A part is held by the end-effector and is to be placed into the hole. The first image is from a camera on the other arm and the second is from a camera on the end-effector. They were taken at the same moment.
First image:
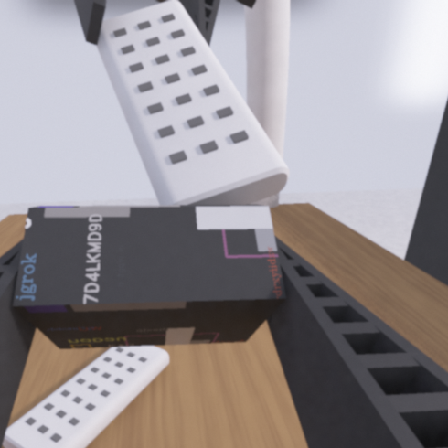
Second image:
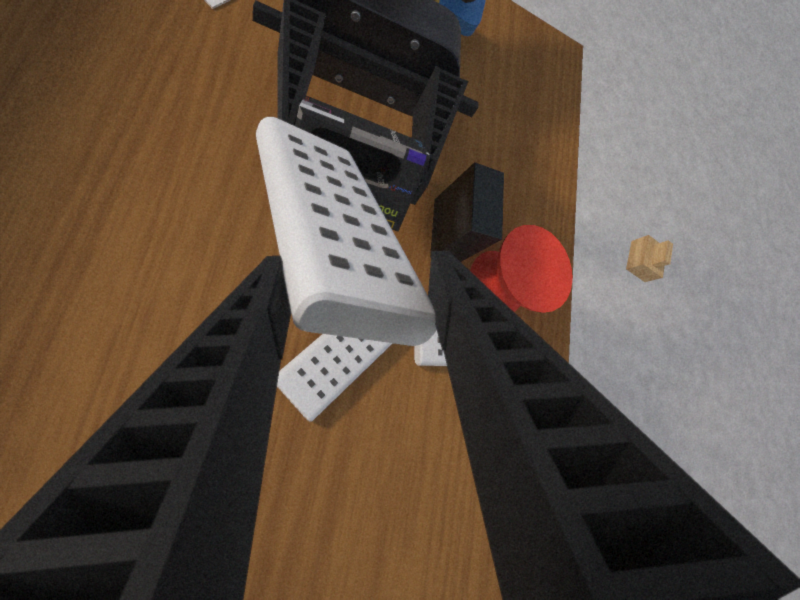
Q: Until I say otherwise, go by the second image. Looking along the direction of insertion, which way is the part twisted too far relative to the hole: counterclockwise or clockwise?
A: clockwise
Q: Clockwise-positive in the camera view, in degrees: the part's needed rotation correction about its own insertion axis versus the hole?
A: -9°
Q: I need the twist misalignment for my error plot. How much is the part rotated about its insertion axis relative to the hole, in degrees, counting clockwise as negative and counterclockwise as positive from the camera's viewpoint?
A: -9°
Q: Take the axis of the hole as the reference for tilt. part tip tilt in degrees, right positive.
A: -15
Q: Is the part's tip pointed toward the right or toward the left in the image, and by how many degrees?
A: Toward the left, 15°
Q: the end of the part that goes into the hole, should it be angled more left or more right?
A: right
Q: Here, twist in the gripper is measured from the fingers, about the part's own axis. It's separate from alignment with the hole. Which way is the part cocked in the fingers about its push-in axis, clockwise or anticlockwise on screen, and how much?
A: clockwise, 30°
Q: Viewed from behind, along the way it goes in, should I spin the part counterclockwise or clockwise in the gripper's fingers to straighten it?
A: counterclockwise
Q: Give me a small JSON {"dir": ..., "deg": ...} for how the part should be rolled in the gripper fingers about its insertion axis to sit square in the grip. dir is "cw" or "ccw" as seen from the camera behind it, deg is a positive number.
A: {"dir": "ccw", "deg": 30}
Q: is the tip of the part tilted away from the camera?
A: no
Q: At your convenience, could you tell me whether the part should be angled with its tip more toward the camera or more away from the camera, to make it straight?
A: Away
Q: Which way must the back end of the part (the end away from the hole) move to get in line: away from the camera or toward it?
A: Toward it
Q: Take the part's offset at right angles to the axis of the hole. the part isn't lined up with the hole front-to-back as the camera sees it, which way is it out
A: forward, toward the camera
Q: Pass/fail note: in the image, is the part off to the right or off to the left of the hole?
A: Off to the left
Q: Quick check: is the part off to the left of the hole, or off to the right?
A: It's off to the left.
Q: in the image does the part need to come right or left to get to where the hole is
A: right
